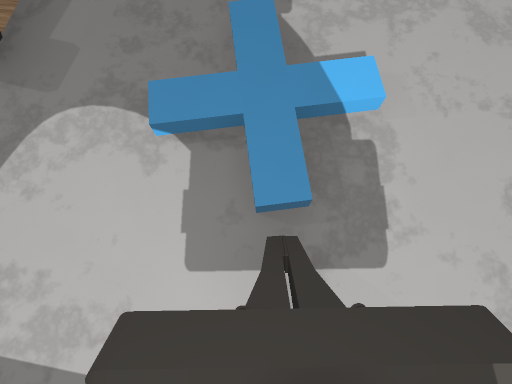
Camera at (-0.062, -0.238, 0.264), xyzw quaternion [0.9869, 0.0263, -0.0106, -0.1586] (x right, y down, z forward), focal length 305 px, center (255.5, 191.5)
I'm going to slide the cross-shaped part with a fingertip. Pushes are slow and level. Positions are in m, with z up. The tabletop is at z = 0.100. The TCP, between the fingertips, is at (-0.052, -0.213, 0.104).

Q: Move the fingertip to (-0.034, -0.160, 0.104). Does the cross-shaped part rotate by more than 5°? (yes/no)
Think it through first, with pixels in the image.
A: The push goes from (281, 243) to (316, 153).
In the image, it goes mostly up.
The center of mass is at (265, 95).
The push's line passes right of the center of mass.
Pushing up, right of the center of mass, turns it counterclockwise.
Answer: yes
